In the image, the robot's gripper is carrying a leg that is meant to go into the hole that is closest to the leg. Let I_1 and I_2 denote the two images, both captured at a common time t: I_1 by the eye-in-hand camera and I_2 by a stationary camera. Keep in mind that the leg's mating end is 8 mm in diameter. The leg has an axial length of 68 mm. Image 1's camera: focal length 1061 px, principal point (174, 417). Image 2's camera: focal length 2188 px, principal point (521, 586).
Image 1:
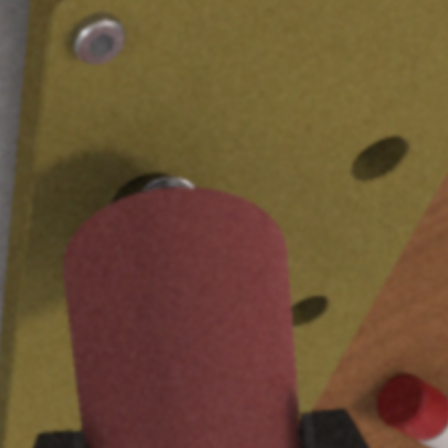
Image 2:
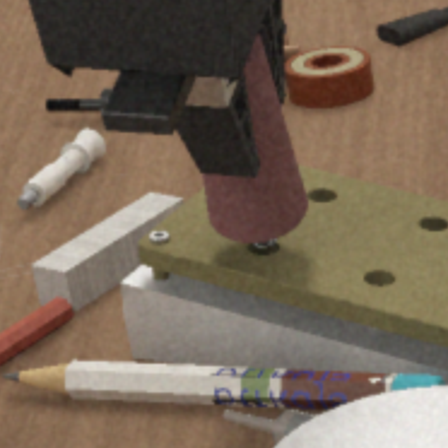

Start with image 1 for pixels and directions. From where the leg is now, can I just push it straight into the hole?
No. Tilt the leg's tail end 15 degrees right and 8 degrees farther from the camera, pivoting on its tip. Shift the leg 3.0 mm left. Then guide it straight in.
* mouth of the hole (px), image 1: (144, 198)
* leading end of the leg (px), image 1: (168, 196)
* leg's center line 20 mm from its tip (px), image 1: (180, 318)
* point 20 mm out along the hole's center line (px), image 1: (199, 317)
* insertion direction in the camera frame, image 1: [-0.36, -0.83, 0.43]
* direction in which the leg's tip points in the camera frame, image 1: [-0.08, -0.85, 0.52]
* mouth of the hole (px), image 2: (263, 247)
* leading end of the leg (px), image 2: (264, 238)
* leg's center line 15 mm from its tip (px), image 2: (256, 199)
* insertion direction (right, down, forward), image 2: [-0.06, 0.80, 0.60]
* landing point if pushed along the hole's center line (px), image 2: (264, 242)
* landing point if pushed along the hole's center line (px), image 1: (165, 189)
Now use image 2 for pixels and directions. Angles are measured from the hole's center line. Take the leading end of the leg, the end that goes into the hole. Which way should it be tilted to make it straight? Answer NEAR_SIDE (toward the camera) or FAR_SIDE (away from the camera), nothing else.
NEAR_SIDE
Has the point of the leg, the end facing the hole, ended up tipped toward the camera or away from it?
Away from it
